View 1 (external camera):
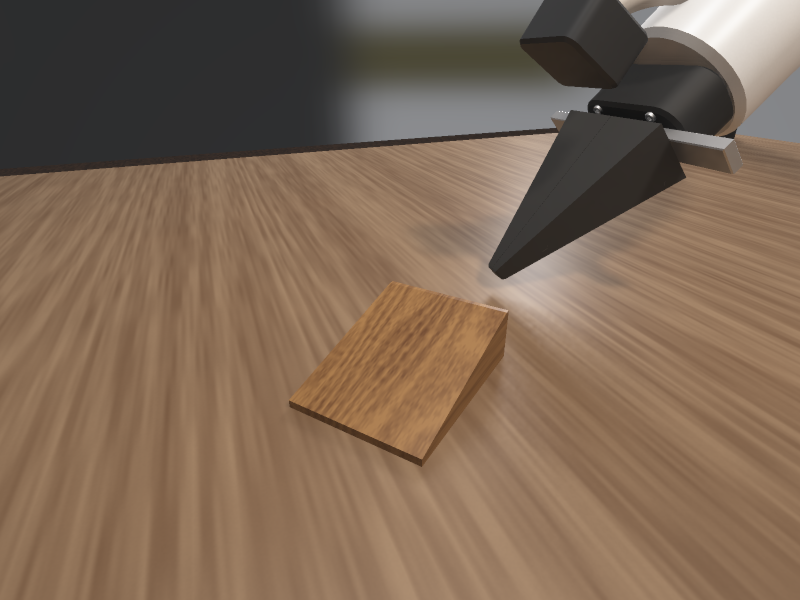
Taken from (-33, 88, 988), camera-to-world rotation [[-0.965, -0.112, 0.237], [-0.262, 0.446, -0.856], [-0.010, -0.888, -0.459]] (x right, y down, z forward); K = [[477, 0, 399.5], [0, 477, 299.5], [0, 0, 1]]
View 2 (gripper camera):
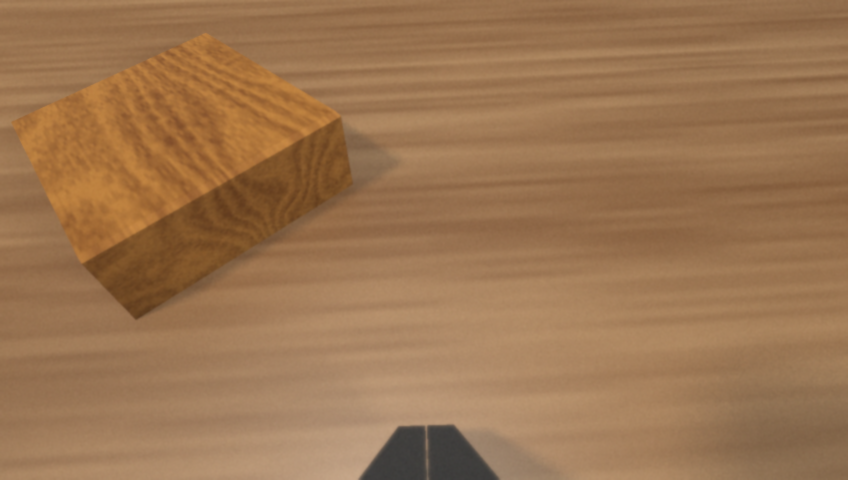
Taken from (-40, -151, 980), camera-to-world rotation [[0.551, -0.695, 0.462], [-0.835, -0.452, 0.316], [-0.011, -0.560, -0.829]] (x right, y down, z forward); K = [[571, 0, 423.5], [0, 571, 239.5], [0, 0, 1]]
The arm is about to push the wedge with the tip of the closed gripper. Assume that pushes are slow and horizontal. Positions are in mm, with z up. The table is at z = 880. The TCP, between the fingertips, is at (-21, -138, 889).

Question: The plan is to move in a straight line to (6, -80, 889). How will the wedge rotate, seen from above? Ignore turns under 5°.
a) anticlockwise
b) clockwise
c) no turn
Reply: a
